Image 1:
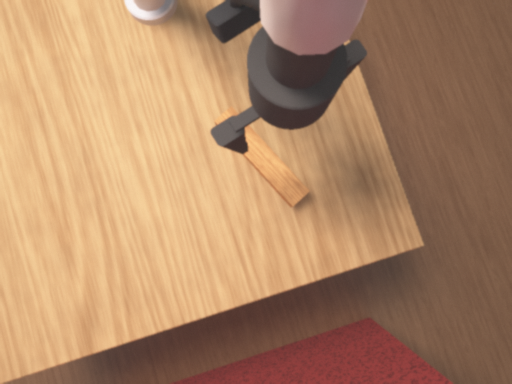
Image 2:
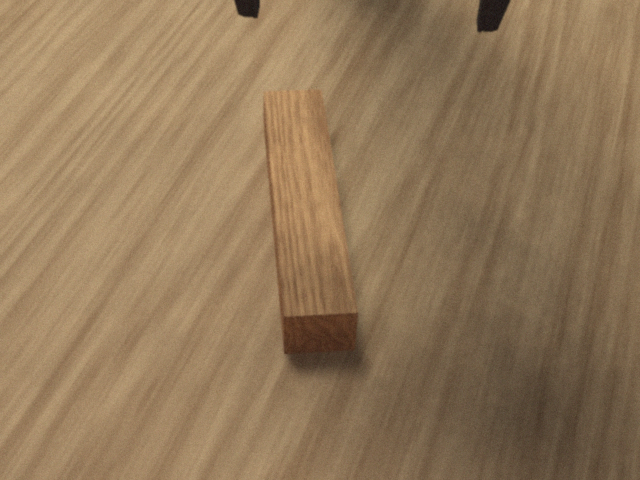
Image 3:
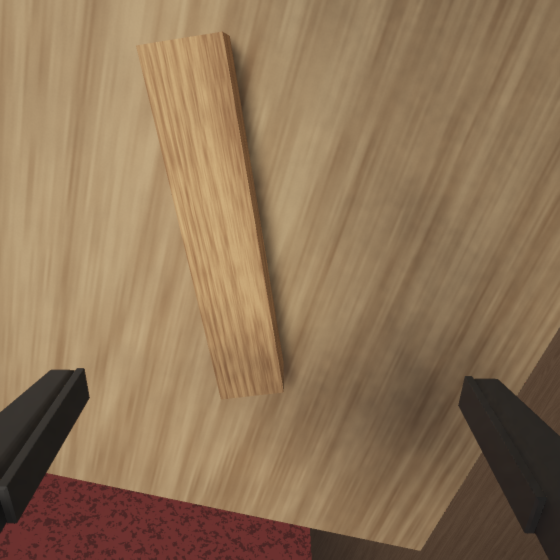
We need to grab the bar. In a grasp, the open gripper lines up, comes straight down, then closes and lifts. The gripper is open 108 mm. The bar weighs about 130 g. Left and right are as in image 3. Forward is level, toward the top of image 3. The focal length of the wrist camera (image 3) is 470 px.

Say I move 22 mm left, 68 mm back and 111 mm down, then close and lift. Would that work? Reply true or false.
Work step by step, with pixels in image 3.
Open fingertips: (143, 361) and (334, 365)
Their height above the table: 35 mm
Way in: clear.
Between the pads: nothing. They close 4 mm short of it.
Answer: false

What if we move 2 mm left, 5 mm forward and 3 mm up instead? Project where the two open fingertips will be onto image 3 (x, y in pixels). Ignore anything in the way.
(74, 372) and (461, 381)

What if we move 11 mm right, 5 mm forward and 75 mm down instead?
(176, 265) and (426, 271)

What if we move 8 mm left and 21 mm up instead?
(23, 433) and (456, 442)

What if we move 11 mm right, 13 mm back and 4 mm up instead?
(129, 429) and (497, 436)

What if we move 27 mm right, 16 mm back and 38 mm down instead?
(205, 357) and (491, 363)

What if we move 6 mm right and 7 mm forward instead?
(105, 363) and (486, 371)

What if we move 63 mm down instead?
(145, 288) and (407, 294)
